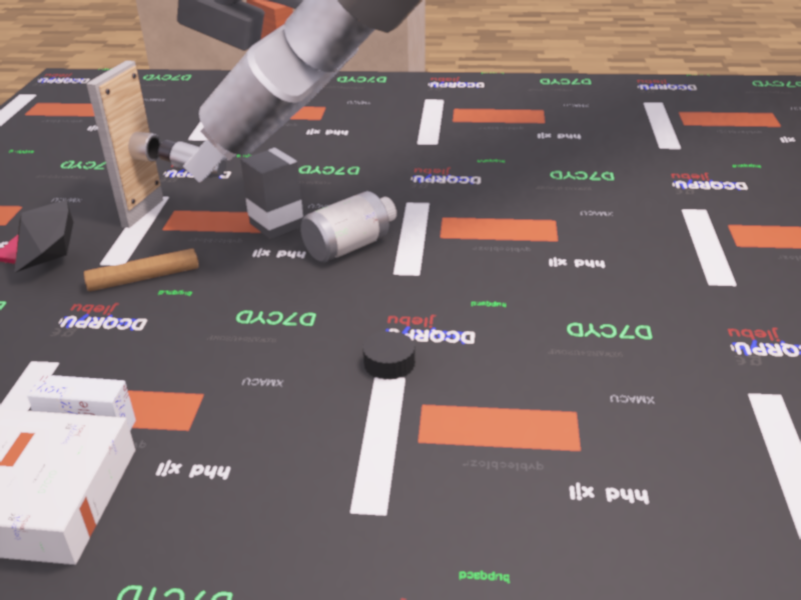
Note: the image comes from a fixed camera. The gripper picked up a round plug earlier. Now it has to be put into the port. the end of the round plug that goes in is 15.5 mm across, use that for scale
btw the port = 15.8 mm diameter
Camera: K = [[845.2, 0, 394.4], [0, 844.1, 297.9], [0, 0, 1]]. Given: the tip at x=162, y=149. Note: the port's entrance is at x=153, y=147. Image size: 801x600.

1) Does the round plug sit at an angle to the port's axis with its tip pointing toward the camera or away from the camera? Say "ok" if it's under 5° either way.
ok
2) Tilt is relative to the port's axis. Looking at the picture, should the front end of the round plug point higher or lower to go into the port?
lower
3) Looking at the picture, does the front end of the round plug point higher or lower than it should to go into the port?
higher
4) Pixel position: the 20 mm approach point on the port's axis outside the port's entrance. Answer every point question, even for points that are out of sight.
x=176, y=151
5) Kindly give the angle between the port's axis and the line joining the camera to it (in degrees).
56
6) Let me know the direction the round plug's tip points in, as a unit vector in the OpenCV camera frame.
[-0.91, -0.31, 0.27]
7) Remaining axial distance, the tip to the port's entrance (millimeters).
6.3 mm
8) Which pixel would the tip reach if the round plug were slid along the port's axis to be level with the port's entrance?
x=155, y=148
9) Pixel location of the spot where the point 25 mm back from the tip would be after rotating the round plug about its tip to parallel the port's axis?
x=191, y=153
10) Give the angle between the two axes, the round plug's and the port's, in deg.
8
